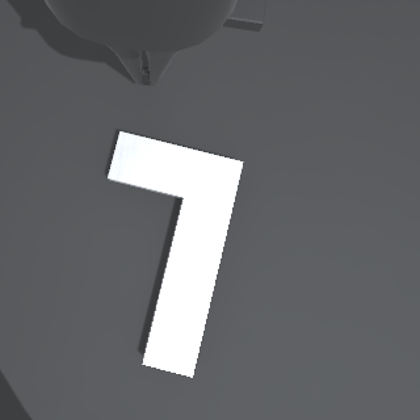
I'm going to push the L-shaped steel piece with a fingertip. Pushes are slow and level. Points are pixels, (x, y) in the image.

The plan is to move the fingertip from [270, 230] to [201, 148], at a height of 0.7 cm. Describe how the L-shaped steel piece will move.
It slides, and turns counterclockwise by about 20° (seen from above).
